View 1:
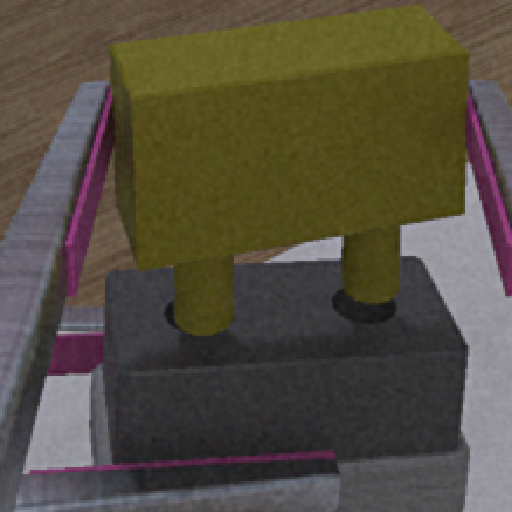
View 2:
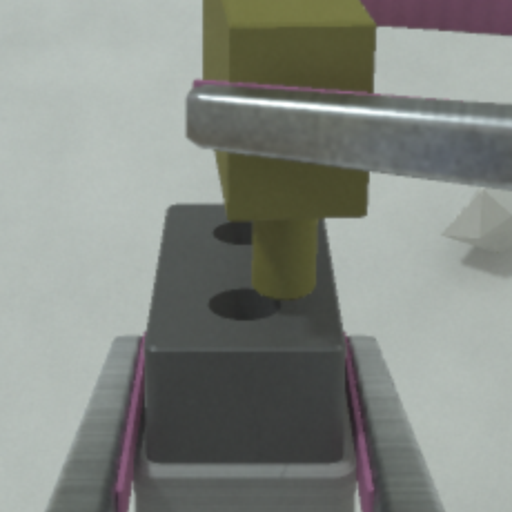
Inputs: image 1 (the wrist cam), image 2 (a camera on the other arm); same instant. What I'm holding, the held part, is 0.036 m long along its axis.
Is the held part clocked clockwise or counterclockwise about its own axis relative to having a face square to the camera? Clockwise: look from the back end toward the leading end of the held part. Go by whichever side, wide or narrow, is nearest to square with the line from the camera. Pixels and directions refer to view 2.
Counterclockwise
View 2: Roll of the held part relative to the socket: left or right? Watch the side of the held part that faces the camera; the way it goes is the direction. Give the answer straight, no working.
Right
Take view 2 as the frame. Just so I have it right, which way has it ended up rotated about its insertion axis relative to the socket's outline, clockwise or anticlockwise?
Anticlockwise
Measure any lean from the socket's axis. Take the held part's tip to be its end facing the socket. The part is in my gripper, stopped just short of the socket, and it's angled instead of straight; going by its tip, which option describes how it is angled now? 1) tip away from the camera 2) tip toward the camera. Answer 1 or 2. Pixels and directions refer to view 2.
1
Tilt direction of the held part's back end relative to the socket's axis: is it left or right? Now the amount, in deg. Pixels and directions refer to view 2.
1° right
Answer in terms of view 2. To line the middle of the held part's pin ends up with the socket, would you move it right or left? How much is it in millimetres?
4 mm left
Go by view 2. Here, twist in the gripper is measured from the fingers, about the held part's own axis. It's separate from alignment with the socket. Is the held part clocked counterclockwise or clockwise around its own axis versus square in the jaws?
Counterclockwise
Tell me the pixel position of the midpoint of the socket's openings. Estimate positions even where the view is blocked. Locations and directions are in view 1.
(281, 308)
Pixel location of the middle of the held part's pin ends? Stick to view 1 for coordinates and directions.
(289, 304)
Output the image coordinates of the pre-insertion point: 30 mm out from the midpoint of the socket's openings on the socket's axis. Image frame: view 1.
(296, 97)
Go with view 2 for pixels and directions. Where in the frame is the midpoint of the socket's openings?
(244, 265)
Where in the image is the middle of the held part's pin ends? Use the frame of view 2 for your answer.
(272, 244)
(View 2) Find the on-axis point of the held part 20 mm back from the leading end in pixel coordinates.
(275, 97)
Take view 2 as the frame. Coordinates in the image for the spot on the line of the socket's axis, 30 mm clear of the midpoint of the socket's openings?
(244, 38)
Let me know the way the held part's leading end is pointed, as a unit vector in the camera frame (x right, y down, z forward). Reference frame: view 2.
[-0.01, 0.95, 0.32]
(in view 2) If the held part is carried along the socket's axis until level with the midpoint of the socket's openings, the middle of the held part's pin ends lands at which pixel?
(272, 265)
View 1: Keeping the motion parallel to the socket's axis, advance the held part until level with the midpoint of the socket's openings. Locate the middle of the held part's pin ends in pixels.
(287, 324)
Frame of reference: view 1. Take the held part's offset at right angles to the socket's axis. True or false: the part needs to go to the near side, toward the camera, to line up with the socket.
False
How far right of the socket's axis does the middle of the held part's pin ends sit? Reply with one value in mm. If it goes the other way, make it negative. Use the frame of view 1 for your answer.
1
